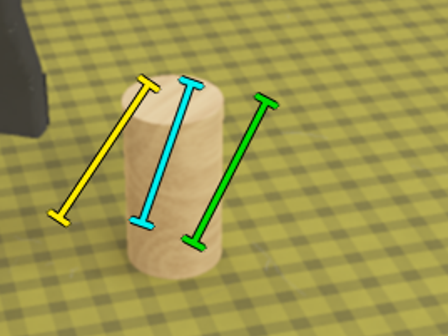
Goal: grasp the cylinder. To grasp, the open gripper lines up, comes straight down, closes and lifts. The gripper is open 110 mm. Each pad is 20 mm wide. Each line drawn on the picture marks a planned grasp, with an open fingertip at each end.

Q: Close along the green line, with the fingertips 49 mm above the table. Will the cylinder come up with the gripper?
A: No.
